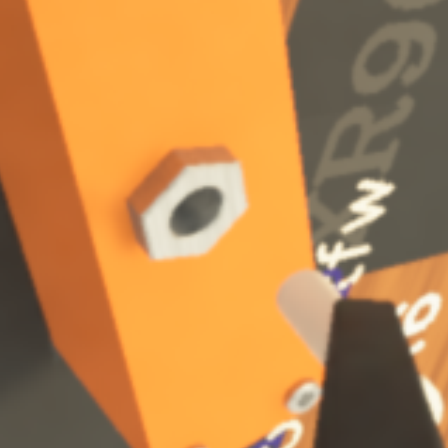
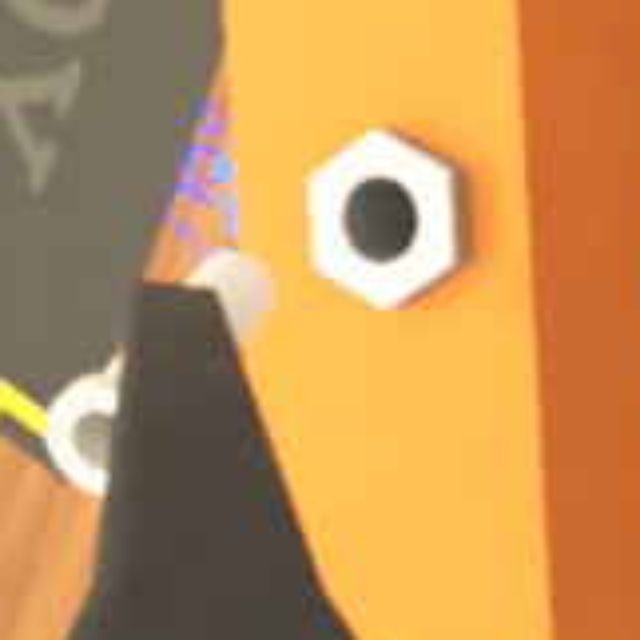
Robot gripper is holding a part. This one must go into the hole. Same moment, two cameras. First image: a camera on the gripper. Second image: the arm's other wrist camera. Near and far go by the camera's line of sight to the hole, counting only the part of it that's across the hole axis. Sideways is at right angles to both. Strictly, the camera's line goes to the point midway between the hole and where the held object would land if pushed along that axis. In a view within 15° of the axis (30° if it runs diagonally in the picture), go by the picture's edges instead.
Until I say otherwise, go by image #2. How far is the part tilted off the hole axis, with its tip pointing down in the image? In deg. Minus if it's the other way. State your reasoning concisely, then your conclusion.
Tip at [237, 288]
20 mm back along its center line: [147, 390]
If it were straight, that would be at [101, 309]
The difference has a component of 86.2 px down in the image
At about 12.79 px/mm, that's 86.2 / 12.79 = 6.7 mm
Its back end leans asin(6.7 / 20) = 20° that way, so its tip points up in the image
=> -20
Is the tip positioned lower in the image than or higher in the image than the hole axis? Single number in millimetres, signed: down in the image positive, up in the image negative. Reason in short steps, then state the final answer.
Tip at [237, 288], hole at [379, 219]
Gap along the axis ≈ 22.6 mm
Pushed straight in, it lands at [367, 268]
Its miss has a component of 46.4 px down in the image
Scale that way ≈ 10.83 px/mm
Offset = 46.4 / 10.83 = 4.3 mm
=> 4.3
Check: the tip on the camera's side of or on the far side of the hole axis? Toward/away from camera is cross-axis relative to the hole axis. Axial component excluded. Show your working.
Image #2: tip at [237, 288], hole at [379, 219]
Image #1: tip at [302, 295], hole at [197, 213]
Let g be the gap along the axis, d the offset away from image #2's camera, and s the offset downward in image #2
s ≈ 4.3 mm
In image #2 it looks 12.7 mm out along the axis: 0.49 g + 0.87 d - 0.02 s = 12.7
In image #1 it looks 15.6 mm out along the axis: 0.79 g + 0.15 d - 0.59 s = 15.6
Solving: g = 22.6 mm, d = 2.0 mm
=> Far side
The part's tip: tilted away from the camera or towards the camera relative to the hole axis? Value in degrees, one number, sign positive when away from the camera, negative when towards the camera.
7
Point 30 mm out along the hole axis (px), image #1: [329, 362]
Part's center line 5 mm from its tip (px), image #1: [318, 314]
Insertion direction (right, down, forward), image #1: [-0.58, -0.59, 0.56]
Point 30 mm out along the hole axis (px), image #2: [202, 241]
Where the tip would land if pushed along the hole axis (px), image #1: [203, 184]
